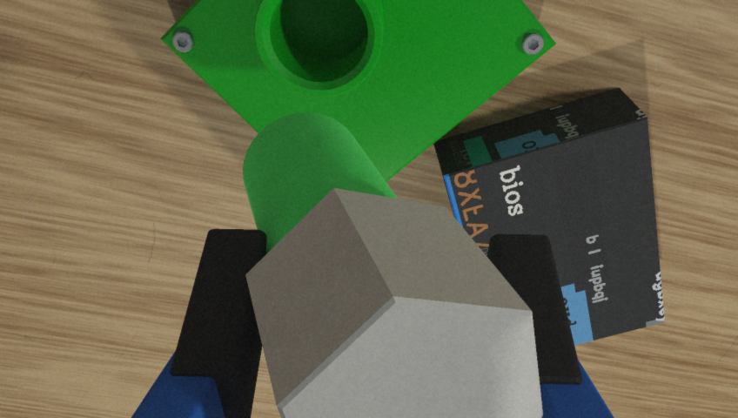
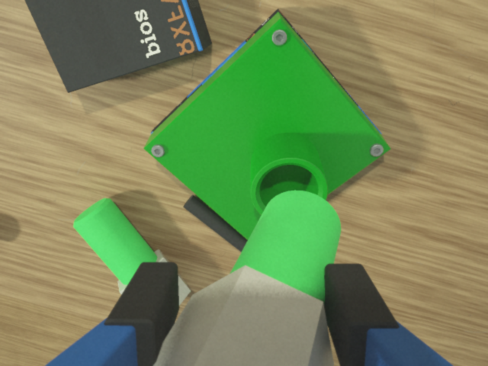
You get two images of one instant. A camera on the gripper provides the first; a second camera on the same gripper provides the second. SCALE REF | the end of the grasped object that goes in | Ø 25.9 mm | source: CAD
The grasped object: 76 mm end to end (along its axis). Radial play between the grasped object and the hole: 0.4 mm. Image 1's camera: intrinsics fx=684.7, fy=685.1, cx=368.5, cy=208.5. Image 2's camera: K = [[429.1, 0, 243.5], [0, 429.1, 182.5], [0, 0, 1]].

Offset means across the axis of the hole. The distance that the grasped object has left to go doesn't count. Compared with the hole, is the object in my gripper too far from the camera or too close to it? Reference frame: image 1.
It's too far from the camera.
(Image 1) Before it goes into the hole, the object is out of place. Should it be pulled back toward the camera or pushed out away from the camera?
Pulled back
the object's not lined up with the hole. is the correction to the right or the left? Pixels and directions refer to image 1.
to the left
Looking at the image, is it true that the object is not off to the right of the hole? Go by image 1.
No
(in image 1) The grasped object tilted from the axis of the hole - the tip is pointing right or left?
left
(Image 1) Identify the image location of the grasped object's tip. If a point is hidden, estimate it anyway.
[301, 166]
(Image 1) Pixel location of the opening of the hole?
[318, 35]
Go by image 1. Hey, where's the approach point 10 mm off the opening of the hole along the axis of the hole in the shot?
[314, 44]
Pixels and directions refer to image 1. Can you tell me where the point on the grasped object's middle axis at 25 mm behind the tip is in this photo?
[327, 219]
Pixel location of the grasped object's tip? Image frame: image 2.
[302, 222]
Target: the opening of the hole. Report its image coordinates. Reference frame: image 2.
[289, 192]
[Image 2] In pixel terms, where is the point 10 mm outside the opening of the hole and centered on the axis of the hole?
[290, 204]
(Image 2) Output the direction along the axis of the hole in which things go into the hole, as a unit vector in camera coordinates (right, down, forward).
[0.02, -0.49, 0.87]
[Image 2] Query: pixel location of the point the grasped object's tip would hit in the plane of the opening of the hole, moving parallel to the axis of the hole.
[291, 158]
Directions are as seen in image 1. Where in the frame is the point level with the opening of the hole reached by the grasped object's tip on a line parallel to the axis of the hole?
[319, 97]
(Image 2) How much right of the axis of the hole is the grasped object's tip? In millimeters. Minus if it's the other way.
3.2
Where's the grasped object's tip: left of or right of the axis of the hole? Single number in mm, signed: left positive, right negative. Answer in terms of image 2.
-3.2
